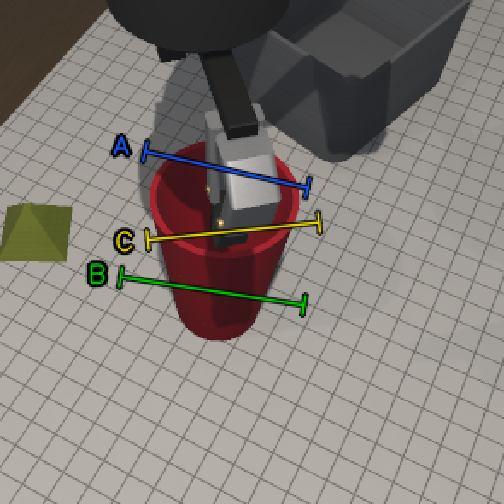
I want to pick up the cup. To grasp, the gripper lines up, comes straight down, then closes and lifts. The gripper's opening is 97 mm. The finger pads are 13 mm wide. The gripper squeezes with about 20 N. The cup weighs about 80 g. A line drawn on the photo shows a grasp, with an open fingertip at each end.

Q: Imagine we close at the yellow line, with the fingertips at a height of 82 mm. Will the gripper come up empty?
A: No
